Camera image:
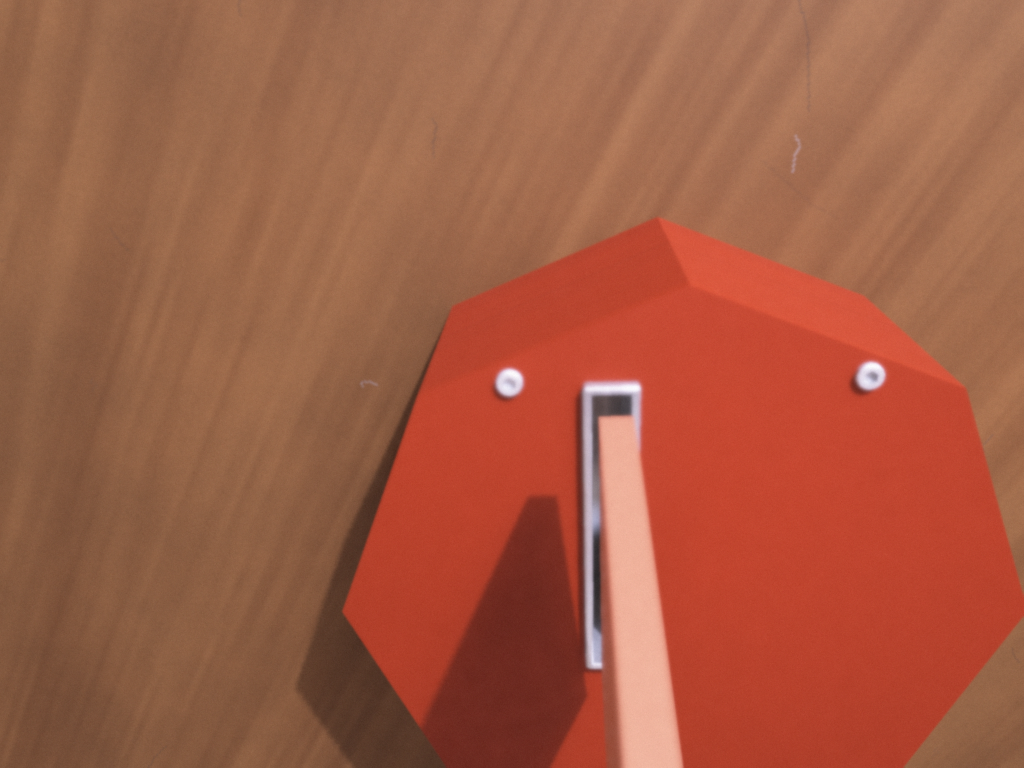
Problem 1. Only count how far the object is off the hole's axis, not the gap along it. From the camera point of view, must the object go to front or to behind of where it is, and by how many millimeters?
To behind, 5.2 mm
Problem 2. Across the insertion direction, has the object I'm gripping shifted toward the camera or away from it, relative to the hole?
It has shifted toward the camera.
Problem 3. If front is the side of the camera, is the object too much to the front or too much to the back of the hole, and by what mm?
Too much to the front, 5.2 mm.
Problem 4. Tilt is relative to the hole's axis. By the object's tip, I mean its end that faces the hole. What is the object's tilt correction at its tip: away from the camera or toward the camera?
The tip needs 7° away from the camera.
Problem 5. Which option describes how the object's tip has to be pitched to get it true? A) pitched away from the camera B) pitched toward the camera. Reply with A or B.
A
